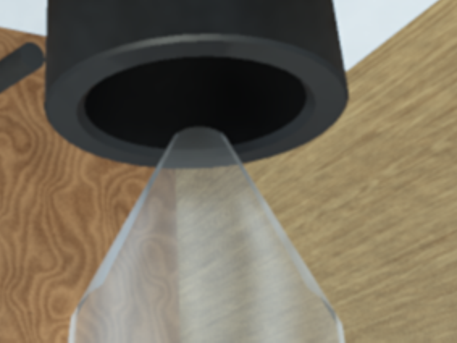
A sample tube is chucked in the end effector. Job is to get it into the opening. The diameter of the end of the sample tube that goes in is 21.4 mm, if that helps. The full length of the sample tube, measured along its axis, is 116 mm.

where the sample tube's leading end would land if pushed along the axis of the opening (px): [196, 102]
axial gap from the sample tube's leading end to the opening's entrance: 5 mm
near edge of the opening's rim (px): [190, 60]
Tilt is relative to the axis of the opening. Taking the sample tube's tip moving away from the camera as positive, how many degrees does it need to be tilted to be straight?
-16°
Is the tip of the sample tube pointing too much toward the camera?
No
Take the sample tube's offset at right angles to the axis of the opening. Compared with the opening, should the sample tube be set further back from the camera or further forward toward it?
Further back
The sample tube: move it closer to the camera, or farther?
Farther
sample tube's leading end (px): [199, 145]
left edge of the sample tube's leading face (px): [171, 146]
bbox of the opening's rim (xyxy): [84, 60, 307, 156]
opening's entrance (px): [194, 112]
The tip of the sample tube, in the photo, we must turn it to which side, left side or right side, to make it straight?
left
